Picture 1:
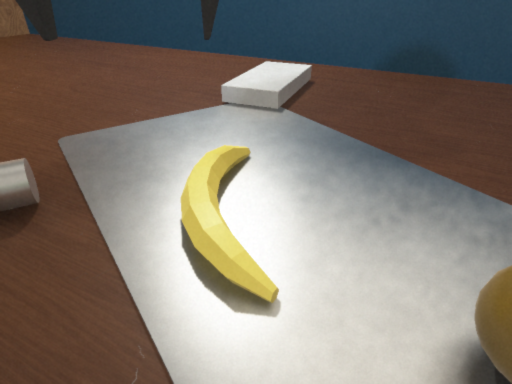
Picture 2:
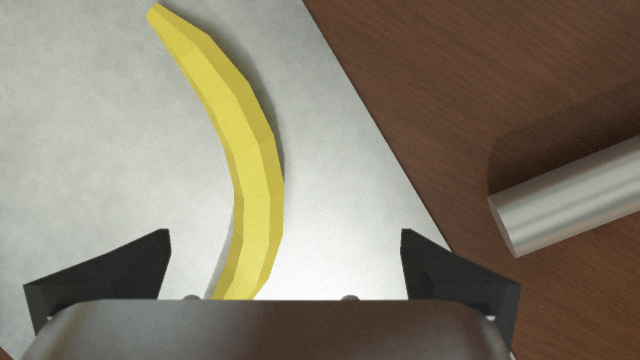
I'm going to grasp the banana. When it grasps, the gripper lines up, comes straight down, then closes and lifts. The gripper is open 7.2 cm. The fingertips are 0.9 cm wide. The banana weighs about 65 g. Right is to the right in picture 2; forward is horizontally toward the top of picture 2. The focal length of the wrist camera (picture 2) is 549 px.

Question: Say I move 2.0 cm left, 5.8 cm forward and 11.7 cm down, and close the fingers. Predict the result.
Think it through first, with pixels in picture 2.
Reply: Open fingertips: [175, 7] and [329, 8]
Their height above the table: 0.6 cm
Way in: a finger hits the banana at [168, 18].
Answer: A finger hits the banana on the way in.
